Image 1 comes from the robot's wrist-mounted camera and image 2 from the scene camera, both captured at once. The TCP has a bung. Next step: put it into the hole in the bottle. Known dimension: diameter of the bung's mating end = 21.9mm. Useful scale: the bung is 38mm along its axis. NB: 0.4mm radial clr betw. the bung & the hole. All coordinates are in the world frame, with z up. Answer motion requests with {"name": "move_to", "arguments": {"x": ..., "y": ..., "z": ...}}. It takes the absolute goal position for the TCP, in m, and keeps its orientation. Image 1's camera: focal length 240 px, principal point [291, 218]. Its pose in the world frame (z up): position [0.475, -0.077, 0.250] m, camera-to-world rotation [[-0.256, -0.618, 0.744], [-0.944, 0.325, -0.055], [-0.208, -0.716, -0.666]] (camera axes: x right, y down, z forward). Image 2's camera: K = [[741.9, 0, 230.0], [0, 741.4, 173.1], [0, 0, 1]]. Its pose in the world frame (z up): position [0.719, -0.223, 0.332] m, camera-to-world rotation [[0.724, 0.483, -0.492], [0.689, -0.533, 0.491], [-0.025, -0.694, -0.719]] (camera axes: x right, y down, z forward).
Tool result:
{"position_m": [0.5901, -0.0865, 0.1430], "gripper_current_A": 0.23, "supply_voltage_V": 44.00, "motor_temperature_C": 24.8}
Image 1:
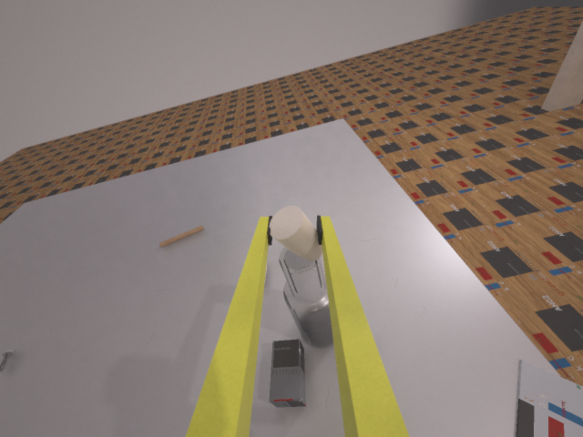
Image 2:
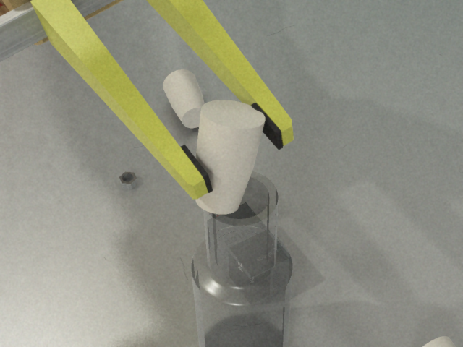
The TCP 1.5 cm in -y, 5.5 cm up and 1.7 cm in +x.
{"name": "move_to", "arguments": {"x": 0.6071, "y": -0.1015, "z": 0.1980}}
